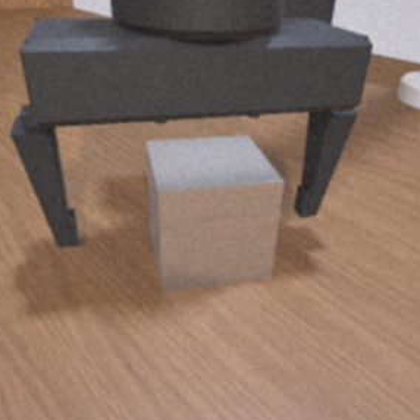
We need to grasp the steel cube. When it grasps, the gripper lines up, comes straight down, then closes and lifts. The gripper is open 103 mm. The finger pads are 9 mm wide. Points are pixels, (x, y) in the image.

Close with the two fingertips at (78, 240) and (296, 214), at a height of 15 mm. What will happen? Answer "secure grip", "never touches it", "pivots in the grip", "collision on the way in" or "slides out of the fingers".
secure grip
